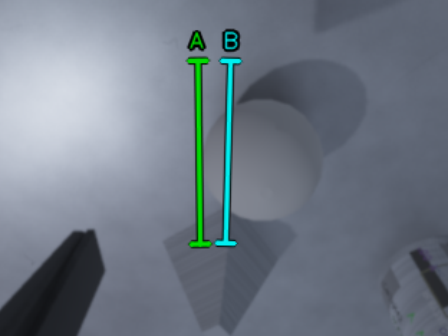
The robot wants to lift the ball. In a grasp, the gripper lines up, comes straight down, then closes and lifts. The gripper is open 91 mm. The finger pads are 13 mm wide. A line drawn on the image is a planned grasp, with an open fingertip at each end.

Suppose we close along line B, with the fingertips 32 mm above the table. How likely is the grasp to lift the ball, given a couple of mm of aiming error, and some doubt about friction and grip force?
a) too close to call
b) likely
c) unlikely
b
